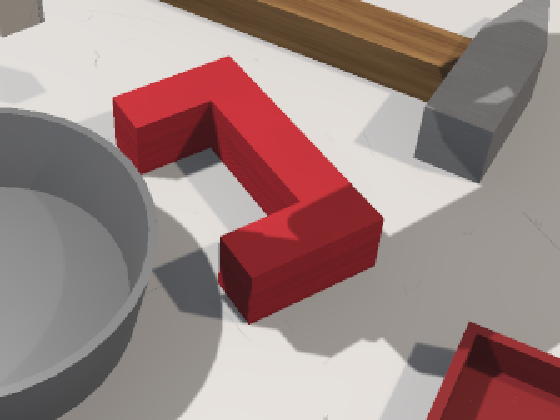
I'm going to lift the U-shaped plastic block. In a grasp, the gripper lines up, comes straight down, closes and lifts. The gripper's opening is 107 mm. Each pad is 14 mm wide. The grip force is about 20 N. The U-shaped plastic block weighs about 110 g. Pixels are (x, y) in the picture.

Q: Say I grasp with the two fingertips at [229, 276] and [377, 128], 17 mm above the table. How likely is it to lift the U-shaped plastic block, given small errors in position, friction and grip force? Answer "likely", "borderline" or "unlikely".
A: borderline
